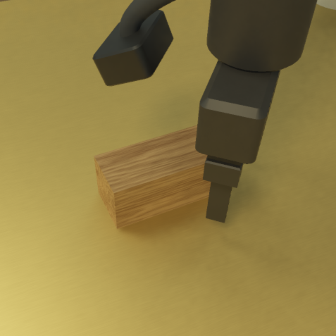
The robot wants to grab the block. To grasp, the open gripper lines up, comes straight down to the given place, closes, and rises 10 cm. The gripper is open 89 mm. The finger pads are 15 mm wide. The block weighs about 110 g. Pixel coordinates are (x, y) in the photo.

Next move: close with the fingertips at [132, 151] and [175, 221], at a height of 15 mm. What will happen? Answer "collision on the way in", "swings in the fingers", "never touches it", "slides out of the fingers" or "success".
success
